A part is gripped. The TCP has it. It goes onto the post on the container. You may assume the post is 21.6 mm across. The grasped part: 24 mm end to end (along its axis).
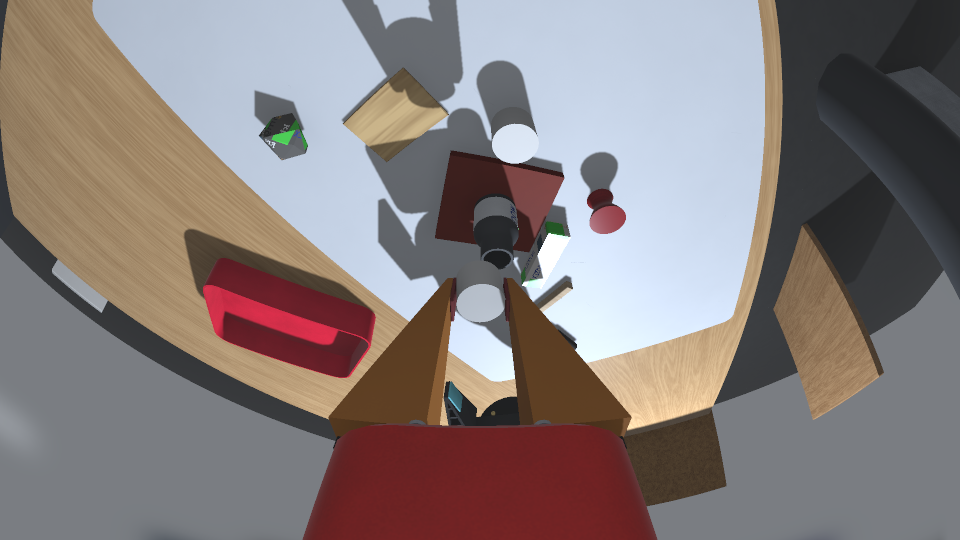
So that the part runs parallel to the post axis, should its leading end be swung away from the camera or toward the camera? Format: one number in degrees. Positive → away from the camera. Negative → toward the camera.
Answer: -17
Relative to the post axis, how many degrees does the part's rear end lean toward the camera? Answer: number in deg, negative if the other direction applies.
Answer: 17
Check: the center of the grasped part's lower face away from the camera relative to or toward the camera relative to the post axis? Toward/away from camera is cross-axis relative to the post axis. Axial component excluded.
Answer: Toward
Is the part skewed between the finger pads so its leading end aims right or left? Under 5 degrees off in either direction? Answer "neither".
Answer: neither
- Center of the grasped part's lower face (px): (478, 279)
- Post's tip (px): (497, 259)
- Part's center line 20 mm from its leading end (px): (480, 299)
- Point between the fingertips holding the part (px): (480, 287)
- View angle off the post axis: 49 degrees
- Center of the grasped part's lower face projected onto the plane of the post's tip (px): (478, 258)
